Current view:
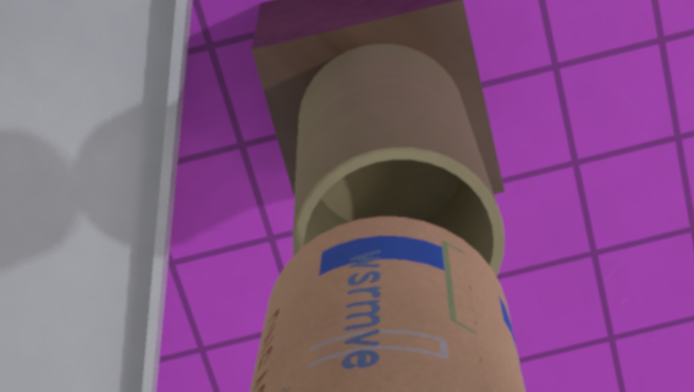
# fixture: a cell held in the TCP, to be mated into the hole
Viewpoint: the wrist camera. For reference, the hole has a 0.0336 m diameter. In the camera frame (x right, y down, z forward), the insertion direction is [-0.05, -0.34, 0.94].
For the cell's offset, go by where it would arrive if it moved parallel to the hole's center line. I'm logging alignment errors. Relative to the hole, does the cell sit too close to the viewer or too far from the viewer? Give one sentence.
It sits too close to the viewer.
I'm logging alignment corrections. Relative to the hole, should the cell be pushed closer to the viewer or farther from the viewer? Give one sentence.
It should be pushed farther from the viewer.
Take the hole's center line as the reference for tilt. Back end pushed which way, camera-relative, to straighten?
Away from the camera.
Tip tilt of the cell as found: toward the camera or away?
As found, the tip is tilted 3° away from the camera.
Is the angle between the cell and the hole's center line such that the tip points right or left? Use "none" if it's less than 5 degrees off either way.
none
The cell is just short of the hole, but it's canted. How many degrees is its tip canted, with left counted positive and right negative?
-3°
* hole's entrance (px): [399, 247]
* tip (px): [387, 327]
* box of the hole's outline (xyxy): [304, 159, 493, 329]
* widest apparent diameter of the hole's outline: 190 px
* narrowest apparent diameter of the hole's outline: 169 px
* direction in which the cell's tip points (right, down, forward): [0.00, -0.30, 0.95]
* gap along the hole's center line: 45 mm
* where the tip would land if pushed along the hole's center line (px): [373, 189]
